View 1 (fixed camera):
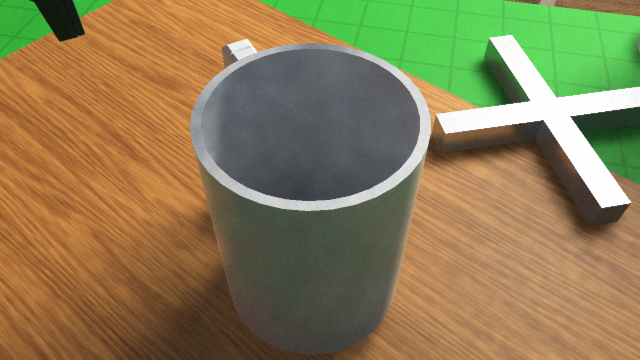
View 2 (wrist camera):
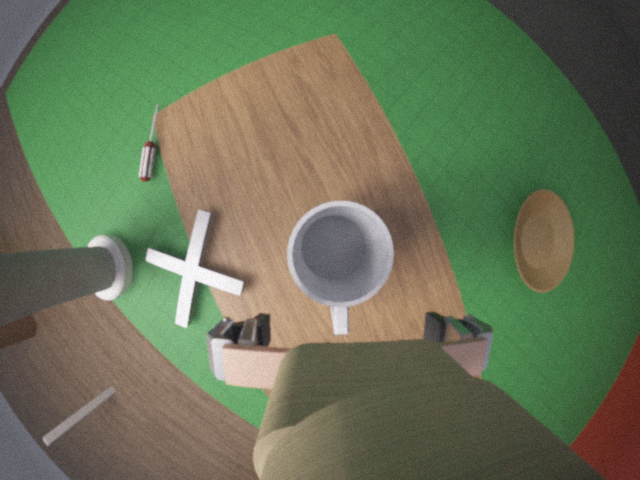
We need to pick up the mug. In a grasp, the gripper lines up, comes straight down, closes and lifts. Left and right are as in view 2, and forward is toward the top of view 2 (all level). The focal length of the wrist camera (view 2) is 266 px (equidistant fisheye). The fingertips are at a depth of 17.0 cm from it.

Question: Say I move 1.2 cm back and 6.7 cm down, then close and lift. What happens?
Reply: It's held firmly, and lifts cleanly.

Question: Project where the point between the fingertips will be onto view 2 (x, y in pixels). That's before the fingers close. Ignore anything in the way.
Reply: [341, 315]
